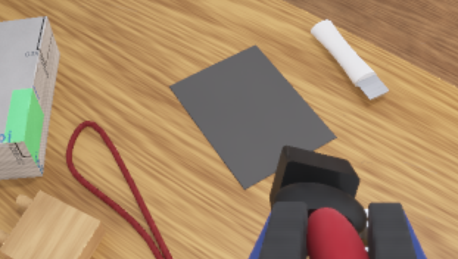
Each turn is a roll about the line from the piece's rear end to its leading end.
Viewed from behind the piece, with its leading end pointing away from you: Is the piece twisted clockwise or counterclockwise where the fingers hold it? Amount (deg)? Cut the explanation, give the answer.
clockwise, 16 deg
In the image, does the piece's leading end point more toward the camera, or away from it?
away
